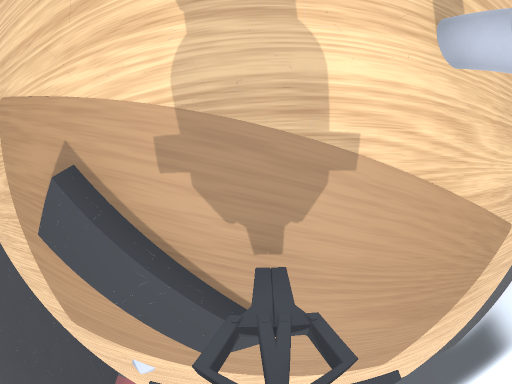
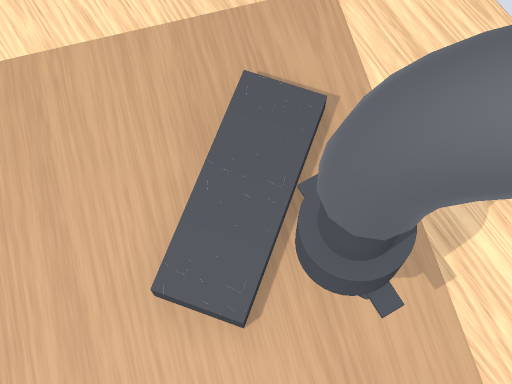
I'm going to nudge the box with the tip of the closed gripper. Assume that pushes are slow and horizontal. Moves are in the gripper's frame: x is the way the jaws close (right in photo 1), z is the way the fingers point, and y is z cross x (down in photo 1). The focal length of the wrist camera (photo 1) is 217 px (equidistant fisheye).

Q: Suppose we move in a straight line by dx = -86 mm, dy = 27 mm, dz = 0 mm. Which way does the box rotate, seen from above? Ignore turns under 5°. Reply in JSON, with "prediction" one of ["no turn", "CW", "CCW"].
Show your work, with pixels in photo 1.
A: The push goes from (270, 273) to (161, 291).
In photo 1, it goes mostly left.
The center of mass is at (147, 290).
The push's line passes through the center of mass.
Pushing left, through the center of mass, slides it with almost no turn.
Answer: {"prediction": "no turn"}

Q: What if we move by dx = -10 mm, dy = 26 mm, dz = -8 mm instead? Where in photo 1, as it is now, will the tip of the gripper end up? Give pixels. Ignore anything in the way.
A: (256, 305)

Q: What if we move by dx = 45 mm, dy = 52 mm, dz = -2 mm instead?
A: (322, 312)

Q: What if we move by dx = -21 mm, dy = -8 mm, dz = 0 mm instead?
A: (238, 265)
